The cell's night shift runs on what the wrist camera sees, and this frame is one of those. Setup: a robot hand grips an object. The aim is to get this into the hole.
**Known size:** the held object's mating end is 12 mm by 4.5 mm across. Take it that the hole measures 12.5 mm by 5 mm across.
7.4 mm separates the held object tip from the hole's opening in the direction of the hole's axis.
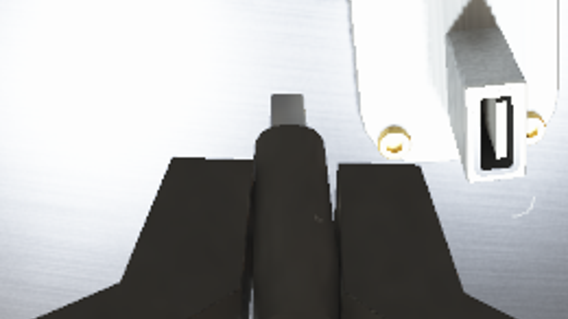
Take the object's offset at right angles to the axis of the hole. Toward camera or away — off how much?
11.1 mm toward the camera.
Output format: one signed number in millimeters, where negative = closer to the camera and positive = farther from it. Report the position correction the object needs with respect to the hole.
11.1
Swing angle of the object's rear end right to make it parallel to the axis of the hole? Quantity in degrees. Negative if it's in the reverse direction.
-2
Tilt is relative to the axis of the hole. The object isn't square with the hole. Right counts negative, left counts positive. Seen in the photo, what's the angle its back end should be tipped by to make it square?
2°
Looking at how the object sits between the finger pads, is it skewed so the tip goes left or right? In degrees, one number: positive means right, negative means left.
-3
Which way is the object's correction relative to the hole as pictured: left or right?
Right
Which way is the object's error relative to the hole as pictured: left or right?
Left
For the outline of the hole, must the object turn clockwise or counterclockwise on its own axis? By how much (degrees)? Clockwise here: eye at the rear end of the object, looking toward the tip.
Counterclockwise, 8°
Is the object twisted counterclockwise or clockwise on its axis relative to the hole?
Clockwise
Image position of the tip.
[286, 132]
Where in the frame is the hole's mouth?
[496, 133]
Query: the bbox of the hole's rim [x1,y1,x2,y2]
[479, 95, 513, 170]
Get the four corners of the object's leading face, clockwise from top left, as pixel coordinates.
[270, 93], [304, 93], [301, 169], [269, 169]
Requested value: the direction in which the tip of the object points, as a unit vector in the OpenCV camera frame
[-0.06, -0.42, 0.90]
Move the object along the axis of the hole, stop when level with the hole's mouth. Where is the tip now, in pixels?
[286, 106]
